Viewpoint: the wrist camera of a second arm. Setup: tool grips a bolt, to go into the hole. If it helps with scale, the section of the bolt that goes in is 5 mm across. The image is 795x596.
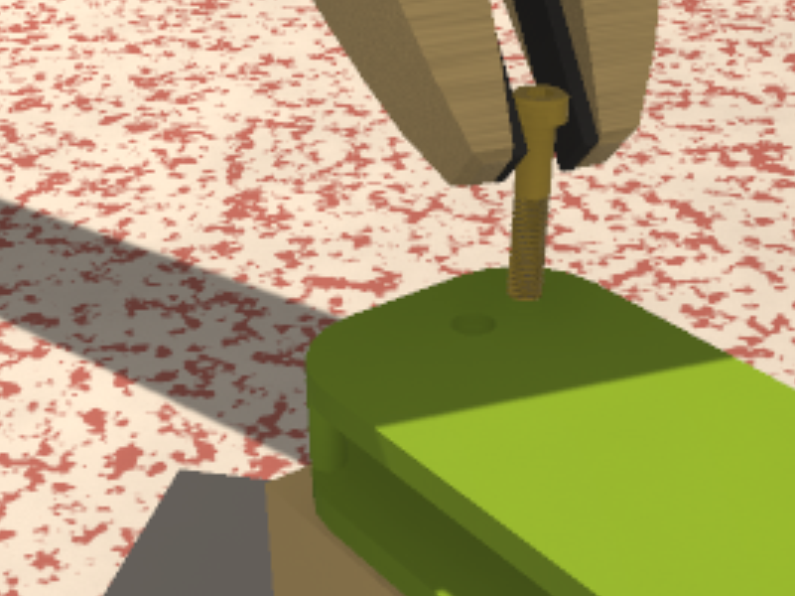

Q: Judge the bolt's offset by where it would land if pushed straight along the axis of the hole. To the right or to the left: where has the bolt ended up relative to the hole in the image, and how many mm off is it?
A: To the right, 6.8 mm
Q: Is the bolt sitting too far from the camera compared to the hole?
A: Yes
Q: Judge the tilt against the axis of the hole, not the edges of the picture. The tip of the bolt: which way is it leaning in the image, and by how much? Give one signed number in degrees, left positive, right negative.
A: 3°
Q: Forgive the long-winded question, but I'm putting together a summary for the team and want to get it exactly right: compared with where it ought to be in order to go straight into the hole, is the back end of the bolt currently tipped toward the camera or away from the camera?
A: Away
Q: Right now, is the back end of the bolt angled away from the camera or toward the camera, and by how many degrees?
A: Away from the camera, 3 degrees
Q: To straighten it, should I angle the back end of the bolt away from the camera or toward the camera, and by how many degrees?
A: Toward the camera, 3 degrees
